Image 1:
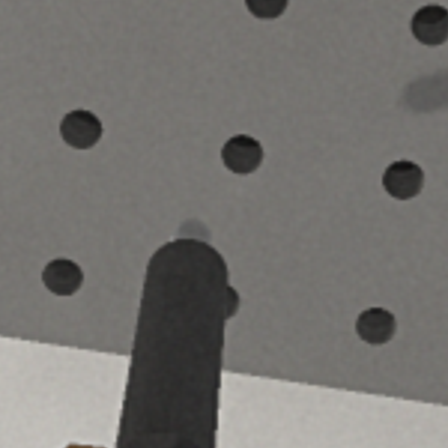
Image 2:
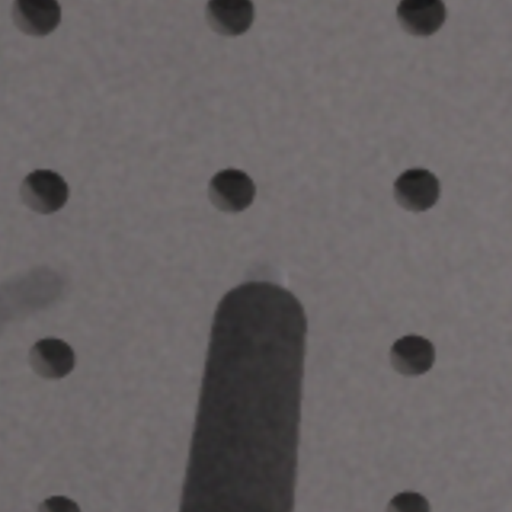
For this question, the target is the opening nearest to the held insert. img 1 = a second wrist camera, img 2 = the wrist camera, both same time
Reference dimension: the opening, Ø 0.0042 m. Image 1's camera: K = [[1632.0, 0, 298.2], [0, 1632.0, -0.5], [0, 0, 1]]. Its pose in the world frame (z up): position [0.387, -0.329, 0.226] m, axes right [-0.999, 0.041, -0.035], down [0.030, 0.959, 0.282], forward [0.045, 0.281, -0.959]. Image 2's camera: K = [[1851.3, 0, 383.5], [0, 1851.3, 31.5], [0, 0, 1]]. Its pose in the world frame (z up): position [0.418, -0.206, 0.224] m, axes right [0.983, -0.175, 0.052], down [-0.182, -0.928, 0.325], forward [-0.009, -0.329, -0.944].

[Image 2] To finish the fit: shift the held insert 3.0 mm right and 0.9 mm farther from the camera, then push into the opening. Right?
No. That move goes the wrong way. Swing the held insert's tail end 3° right, pivoting on its tip. Shift the held insert 3.0 mm left and 0.9 mm farther from the camera. Then slide it straight in.
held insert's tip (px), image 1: (191, 237)
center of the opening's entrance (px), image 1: (242, 154)
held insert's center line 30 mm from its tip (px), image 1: (168, 428)
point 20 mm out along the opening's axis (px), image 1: (226, 241)
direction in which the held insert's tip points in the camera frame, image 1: [-0.01, -0.31, 0.95]
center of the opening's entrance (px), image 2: (231, 190)
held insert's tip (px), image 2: (265, 281)
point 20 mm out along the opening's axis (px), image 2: (224, 297)
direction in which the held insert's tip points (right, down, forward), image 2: [-0.01, -0.31, 0.95]
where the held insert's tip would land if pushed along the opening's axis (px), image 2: (267, 182)
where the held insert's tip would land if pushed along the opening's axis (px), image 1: (210, 157)
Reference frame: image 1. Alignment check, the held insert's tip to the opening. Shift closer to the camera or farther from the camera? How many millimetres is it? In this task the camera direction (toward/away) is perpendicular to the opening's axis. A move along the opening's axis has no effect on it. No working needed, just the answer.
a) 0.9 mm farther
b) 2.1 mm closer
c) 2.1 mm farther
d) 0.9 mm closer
d
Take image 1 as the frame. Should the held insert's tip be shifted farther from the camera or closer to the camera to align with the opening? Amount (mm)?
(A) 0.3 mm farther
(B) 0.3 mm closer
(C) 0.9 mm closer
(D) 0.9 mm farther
C
